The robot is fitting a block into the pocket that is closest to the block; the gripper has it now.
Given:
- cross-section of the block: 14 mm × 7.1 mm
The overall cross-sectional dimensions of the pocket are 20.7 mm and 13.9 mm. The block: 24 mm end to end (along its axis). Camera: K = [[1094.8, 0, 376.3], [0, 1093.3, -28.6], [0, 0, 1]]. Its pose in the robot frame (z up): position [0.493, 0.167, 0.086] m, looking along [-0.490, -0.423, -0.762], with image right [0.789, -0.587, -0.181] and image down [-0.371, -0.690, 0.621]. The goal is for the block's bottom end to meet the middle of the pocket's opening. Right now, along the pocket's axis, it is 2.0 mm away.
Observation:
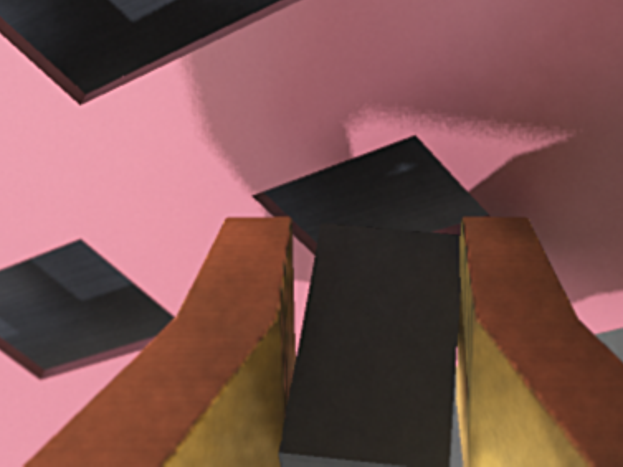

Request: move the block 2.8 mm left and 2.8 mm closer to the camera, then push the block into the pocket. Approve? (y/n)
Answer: No. Swing the block's back end 4 degrees left, pivoting on its tip. Turn it 37 degrees counterclockwise, as seen from its back end. Then make that move, and guide it straight in.

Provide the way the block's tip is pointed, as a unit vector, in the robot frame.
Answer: [-0.05, 0.05, -1.00]

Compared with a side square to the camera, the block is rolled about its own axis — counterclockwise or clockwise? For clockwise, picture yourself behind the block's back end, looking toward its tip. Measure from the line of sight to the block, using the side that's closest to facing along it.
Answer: counterclockwise

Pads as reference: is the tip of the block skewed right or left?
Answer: right

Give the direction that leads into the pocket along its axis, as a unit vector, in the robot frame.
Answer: [0.00, 0.00, -1.00]

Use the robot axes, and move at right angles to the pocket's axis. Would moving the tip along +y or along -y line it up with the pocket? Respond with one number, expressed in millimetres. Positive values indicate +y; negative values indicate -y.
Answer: 4.0

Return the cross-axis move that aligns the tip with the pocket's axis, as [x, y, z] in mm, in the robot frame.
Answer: [-0.1, 4.0, 0.0]
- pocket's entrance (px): (371, 209)
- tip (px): (392, 249)
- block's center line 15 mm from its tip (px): (375, 388)
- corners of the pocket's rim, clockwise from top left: (251, 195), (415, 134), (497, 223), (333, 273)
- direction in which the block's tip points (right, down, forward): [0.11, -0.63, 0.77]
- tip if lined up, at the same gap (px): (367, 225)
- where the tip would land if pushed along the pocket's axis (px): (395, 232)
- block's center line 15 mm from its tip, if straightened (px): (363, 385)
